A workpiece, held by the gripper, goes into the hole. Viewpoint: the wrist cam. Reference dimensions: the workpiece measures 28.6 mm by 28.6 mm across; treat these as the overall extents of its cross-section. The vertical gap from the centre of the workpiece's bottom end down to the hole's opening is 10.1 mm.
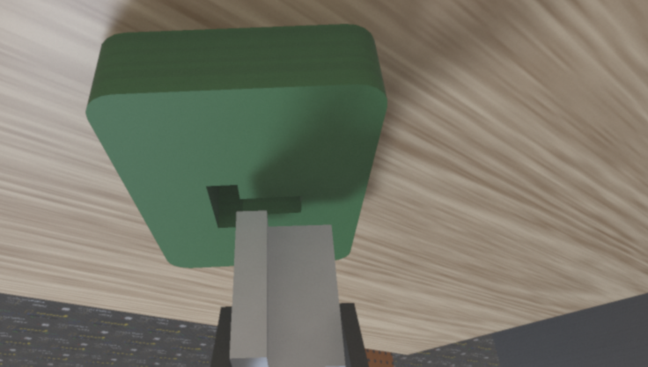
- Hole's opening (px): [257, 206]
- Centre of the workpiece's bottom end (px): [285, 235]
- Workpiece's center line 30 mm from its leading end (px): [288, 328]
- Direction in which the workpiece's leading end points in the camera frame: [-0.03, -0.77, 0.64]
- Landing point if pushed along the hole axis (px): [284, 207]
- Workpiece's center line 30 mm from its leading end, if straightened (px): [290, 331]

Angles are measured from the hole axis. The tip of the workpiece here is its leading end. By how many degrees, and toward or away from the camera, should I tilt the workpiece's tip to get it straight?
6 degrees, toward the camera.

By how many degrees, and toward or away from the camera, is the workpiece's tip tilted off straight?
6 degrees, away from the camera.

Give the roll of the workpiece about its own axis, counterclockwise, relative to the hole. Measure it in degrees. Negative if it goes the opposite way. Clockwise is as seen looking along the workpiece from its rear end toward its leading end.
0

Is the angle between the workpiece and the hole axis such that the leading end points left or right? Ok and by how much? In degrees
Right, 1 deg
